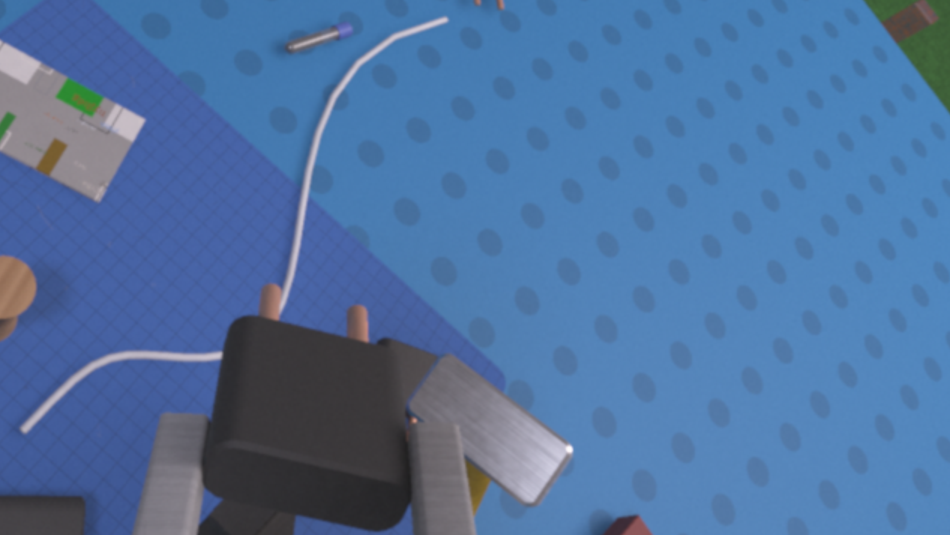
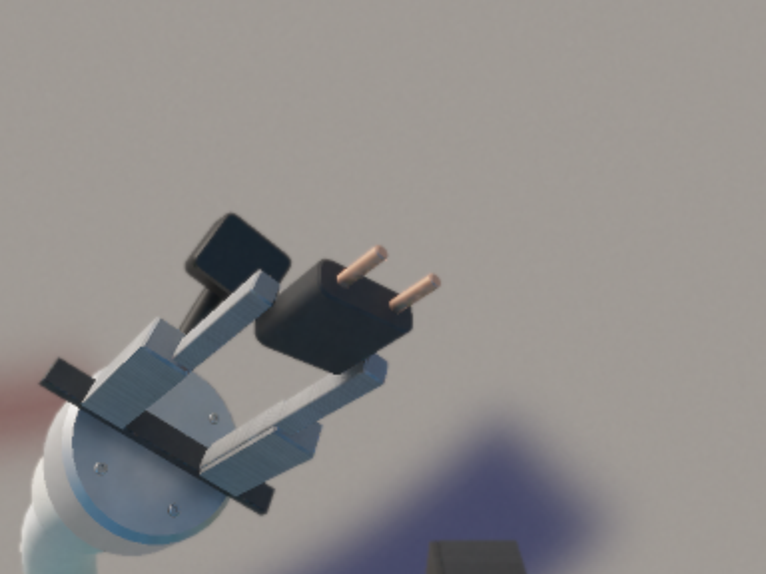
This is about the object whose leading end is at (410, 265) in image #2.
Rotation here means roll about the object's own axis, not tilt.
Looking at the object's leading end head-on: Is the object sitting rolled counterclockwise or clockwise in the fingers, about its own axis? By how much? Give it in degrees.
counterclockwise, 14°
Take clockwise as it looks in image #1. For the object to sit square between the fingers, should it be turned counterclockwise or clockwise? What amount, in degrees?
counterclockwise, 14°
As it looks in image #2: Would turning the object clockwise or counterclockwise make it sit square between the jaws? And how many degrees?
clockwise, 14°
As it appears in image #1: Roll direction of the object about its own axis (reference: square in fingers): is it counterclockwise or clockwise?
clockwise
